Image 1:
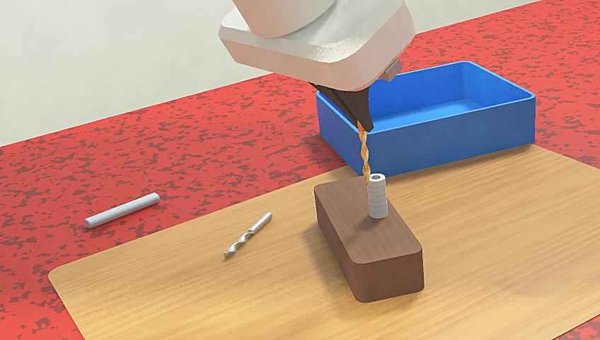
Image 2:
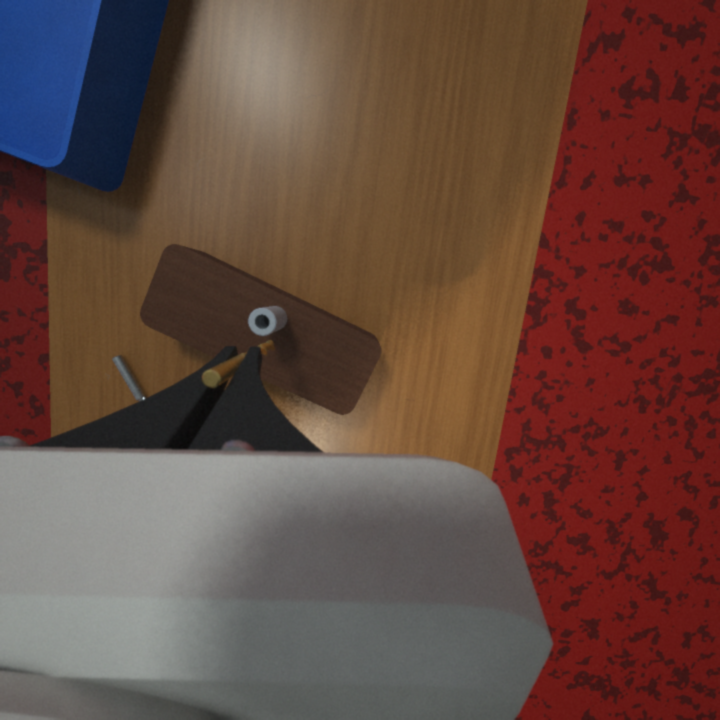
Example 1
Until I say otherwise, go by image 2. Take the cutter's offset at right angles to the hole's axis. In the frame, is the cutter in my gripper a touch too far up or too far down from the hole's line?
down

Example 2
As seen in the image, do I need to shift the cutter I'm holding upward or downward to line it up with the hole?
upward

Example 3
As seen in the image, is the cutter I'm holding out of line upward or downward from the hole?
downward

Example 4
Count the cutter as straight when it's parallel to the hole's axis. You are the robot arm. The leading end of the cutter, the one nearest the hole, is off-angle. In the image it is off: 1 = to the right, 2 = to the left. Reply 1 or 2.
1

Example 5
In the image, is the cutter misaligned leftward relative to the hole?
No

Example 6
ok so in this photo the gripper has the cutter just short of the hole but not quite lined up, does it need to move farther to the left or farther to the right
farther to the left

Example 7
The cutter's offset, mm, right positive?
3.2 mm
